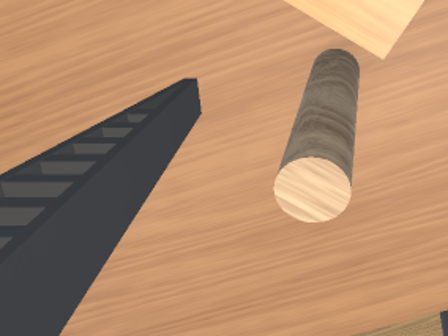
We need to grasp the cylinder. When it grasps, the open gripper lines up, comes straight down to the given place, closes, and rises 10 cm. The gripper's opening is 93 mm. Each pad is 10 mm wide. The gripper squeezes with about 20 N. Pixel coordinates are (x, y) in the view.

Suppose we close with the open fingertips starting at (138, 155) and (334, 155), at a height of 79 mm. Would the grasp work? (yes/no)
no
